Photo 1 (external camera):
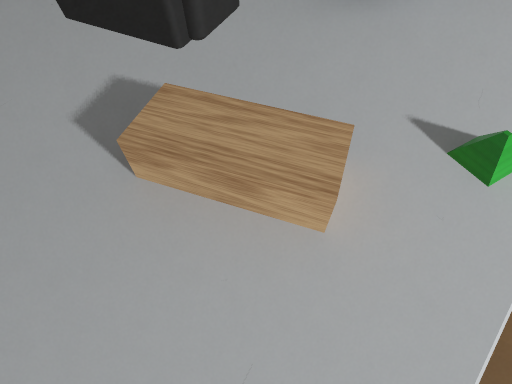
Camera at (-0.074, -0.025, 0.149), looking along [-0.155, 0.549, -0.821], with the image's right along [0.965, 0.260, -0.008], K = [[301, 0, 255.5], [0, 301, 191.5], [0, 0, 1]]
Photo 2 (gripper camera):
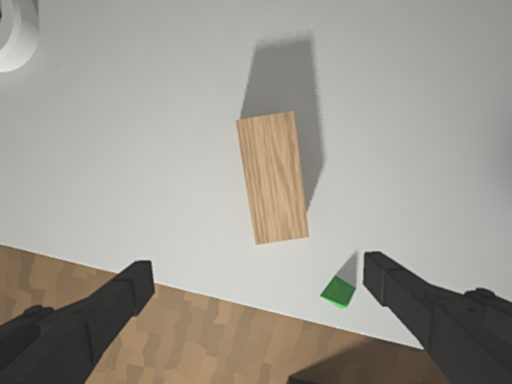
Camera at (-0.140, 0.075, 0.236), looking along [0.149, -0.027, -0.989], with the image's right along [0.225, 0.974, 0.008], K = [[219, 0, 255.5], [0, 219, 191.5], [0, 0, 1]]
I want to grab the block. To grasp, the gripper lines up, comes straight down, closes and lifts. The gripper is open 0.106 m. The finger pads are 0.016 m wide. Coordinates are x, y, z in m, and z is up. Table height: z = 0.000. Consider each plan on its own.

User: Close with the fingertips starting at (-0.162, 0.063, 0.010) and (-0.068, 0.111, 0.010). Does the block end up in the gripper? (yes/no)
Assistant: no

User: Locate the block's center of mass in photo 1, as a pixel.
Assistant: (238, 152)

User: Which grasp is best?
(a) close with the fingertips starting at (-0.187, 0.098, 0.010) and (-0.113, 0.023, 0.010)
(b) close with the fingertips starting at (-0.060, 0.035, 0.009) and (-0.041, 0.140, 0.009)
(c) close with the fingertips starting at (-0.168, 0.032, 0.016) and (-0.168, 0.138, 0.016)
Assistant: (c)

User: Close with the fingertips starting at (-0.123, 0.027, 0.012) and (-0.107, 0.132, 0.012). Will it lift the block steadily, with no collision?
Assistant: Yes.

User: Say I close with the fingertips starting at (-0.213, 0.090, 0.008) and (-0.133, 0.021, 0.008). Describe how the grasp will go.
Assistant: It slips out as the fingers close.

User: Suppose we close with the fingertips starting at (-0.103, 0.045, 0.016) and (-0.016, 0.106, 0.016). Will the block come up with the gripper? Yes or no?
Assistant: No

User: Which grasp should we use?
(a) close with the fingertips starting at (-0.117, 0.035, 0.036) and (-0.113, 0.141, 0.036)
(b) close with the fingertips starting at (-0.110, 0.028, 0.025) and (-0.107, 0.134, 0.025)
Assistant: (b)

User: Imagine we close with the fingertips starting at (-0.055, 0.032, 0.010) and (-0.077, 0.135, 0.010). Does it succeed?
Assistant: Yes.

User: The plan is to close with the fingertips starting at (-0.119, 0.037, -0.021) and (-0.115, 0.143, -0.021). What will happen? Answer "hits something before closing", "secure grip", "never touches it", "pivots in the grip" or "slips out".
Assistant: hits something before closing

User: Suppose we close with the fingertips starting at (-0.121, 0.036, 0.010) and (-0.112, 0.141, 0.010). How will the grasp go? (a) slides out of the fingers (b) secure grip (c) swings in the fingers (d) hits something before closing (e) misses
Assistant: b

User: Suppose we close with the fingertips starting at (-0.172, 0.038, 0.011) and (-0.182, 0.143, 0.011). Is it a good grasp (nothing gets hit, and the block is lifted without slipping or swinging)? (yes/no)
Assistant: yes
